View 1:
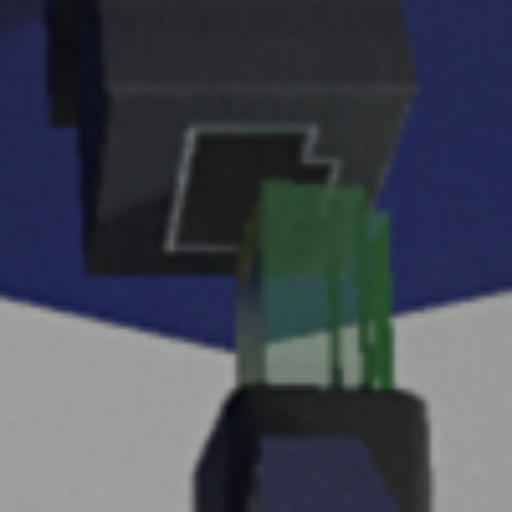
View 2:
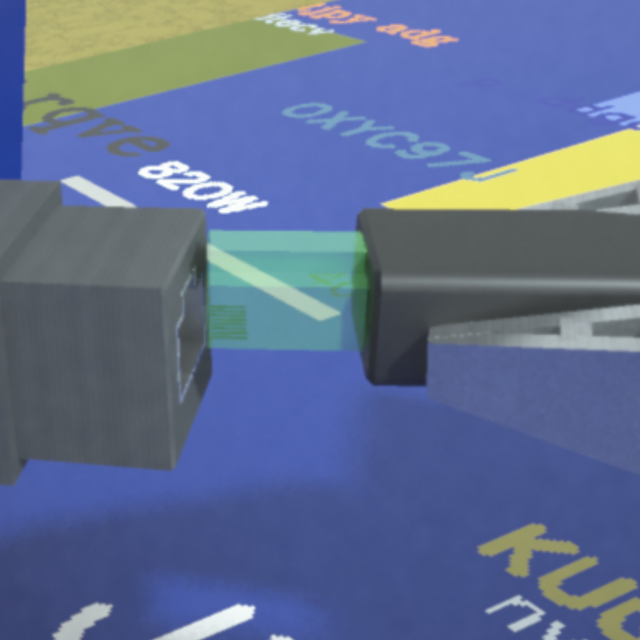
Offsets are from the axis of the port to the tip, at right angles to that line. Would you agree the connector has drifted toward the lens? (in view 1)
No

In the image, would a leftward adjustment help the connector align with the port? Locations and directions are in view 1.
Yes

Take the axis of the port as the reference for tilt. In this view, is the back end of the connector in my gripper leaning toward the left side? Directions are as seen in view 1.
Yes

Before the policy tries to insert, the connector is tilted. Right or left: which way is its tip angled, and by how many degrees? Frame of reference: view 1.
Right, 6 degrees

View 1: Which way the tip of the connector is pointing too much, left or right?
It points too much to the right.

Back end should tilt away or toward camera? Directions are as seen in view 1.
toward

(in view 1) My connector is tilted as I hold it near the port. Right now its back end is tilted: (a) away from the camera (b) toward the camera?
a
